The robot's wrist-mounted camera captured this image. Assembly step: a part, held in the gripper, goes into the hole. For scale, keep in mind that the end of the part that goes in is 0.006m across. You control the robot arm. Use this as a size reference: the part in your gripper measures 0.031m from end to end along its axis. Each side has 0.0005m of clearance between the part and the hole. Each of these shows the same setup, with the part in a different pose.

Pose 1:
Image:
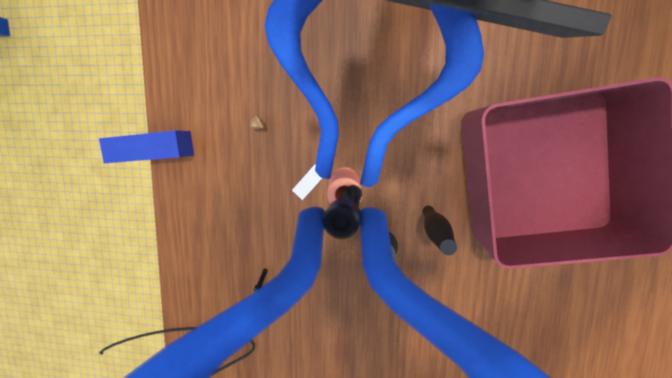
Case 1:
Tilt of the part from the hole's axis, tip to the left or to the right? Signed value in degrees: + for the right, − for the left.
8
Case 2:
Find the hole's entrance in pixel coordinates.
[344, 194]
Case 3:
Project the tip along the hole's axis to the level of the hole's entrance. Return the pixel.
[353, 189]

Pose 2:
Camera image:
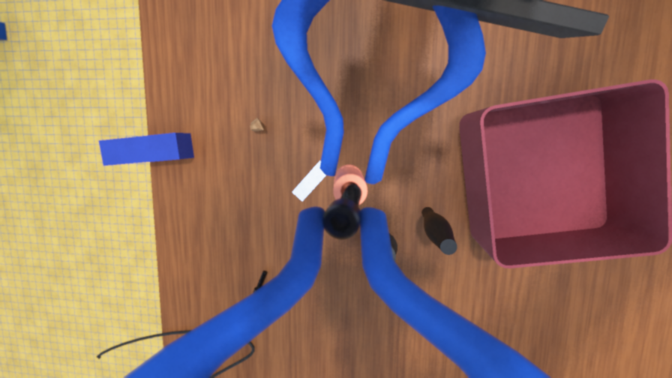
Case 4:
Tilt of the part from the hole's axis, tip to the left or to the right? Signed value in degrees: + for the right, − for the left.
8
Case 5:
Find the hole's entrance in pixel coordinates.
[350, 191]
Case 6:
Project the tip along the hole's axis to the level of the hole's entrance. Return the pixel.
[352, 187]

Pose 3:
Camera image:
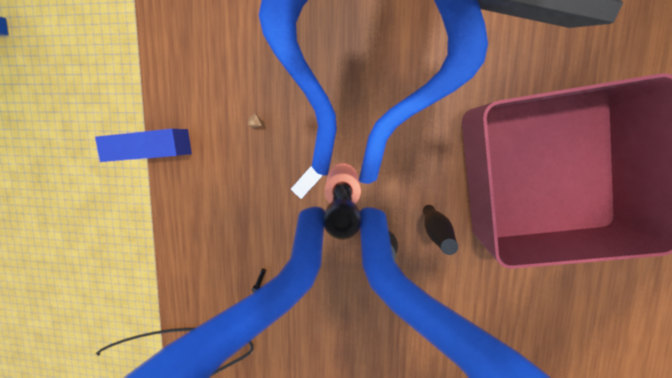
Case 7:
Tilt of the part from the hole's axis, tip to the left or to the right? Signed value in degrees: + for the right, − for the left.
0
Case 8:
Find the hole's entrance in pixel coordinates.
[342, 191]
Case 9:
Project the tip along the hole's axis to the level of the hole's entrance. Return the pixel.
[342, 191]

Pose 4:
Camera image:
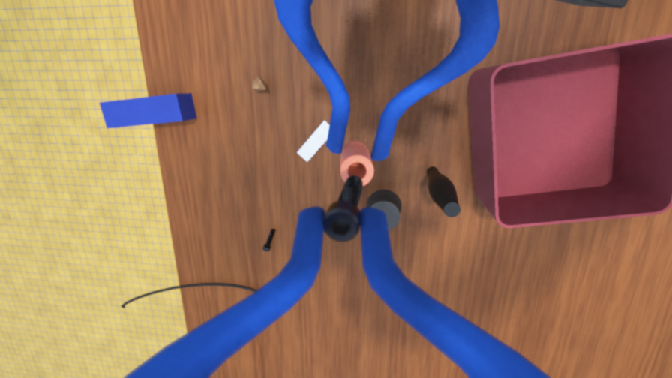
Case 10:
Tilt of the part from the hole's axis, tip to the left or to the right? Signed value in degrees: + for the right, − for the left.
8
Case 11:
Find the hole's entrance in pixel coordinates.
[357, 171]
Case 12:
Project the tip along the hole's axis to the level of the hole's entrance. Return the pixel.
[353, 172]

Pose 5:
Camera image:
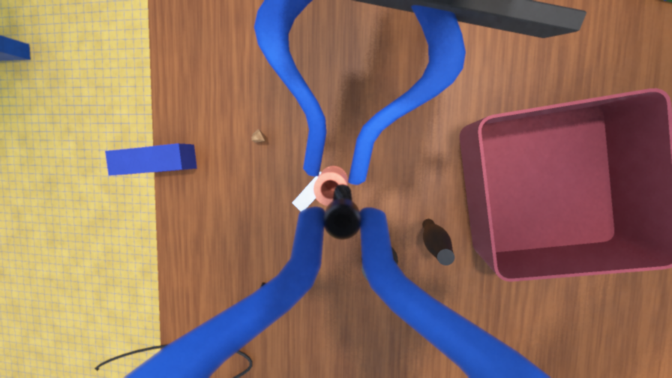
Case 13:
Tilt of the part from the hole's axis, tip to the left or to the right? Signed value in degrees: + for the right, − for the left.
-1
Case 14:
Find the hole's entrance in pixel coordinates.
[330, 189]
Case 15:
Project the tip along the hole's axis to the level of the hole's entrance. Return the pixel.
[342, 188]

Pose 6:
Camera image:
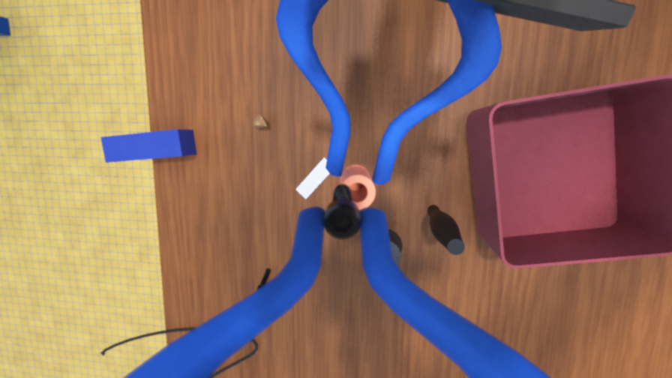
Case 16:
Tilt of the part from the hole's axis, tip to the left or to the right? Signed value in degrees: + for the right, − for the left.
0
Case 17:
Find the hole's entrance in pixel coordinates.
[357, 192]
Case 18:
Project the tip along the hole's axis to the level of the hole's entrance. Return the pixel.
[342, 190]

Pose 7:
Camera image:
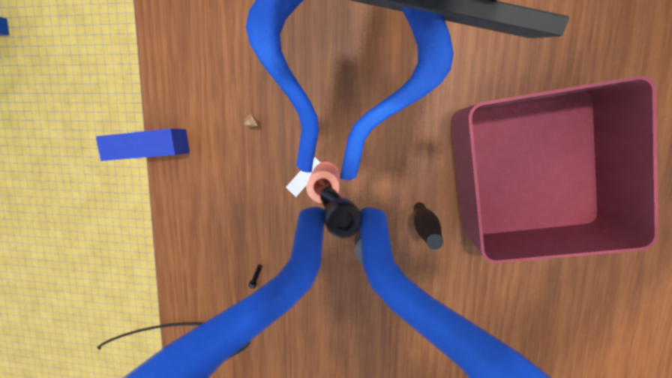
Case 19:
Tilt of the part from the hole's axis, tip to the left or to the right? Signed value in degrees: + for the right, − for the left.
-10
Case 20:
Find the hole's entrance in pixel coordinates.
[322, 187]
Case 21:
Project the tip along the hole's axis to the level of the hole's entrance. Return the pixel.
[329, 187]
